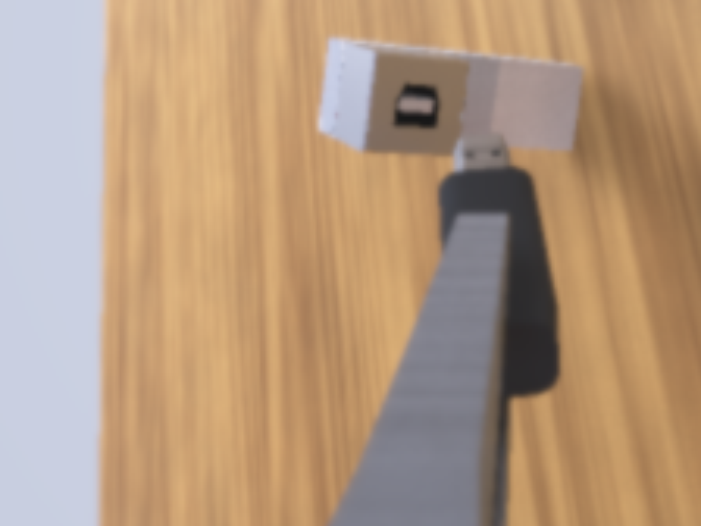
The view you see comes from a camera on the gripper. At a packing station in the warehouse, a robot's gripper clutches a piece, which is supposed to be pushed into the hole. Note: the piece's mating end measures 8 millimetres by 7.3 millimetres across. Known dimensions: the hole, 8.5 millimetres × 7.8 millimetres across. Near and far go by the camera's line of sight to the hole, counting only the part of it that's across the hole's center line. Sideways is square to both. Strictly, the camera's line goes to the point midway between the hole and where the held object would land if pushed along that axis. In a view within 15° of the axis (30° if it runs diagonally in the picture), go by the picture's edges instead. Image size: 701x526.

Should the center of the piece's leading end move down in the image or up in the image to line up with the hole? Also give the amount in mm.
3.5 mm up

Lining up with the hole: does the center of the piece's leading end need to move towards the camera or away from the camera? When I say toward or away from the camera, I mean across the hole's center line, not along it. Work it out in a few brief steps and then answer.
Tip at (481, 156), hole at (417, 106)
Gap along the axis ≈ 44.0 mm
Pushed straight in, it lands at (374, 109)
Its miss has a component of 38.7 px towards the camera
Scale that way ≈ 5.23 px/mm
Offset = 38.7 / 5.23 = 7.4 mm
So: away

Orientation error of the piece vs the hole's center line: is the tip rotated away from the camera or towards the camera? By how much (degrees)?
12 deg away

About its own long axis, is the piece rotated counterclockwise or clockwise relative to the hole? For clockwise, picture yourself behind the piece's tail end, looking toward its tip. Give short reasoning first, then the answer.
Across its tip, its midline runs from (453, 158) to (509, 154)
Matched to the hole, that would run from (453, 151) to (509, 160)
So it's rolled about 15° counterclockwise
So: counterclockwise

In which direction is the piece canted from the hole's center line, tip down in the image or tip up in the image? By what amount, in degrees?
25 deg up

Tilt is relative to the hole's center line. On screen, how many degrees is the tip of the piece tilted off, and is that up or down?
25°, up

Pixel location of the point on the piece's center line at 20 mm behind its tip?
(491, 235)

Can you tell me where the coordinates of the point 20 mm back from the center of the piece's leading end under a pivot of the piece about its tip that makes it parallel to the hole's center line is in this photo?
(549, 185)
